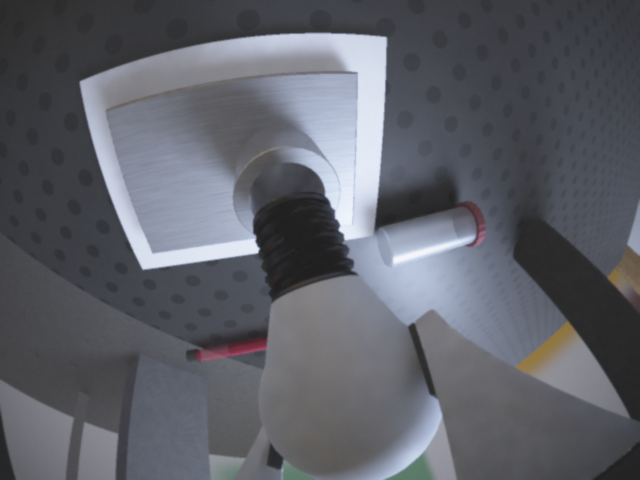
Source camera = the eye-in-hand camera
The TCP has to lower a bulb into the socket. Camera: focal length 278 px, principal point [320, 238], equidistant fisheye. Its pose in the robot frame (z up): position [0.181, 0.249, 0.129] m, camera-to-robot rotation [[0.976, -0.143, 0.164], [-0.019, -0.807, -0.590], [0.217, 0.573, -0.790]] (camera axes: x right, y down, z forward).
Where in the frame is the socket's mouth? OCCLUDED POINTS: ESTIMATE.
[287, 199]
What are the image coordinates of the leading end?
[291, 214]
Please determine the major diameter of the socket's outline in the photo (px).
77
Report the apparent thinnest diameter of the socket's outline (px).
68
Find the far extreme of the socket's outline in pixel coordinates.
[295, 229]
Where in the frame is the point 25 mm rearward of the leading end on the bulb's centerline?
[315, 291]
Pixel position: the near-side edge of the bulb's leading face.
[287, 194]
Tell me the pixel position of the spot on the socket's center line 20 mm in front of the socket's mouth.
[296, 231]
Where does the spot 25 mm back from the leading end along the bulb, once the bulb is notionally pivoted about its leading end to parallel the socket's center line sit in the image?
[305, 268]
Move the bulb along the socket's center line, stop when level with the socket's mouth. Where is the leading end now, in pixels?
[287, 199]
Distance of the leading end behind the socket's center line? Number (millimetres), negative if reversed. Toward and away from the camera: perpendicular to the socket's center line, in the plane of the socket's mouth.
0.0
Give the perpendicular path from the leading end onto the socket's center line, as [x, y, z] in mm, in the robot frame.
[0.0, 0.0, 0.0]
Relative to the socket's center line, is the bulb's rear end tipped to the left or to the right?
right
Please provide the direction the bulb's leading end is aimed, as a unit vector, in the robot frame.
[-0.11, 0.48, -0.87]
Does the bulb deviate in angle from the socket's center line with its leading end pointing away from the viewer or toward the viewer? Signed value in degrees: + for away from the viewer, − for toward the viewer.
-29
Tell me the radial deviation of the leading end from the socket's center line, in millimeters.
0.1
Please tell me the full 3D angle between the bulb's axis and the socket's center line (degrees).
30
